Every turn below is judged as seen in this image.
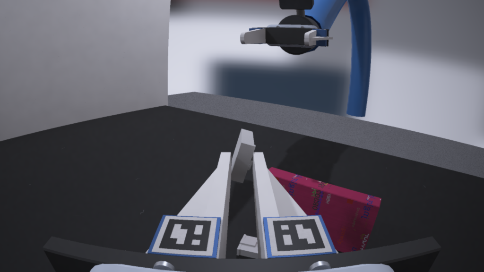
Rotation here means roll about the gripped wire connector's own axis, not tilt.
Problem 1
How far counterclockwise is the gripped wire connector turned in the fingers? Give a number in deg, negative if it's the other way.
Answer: -17
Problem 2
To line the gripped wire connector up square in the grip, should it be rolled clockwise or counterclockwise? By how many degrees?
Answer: counterclockwise, 17°
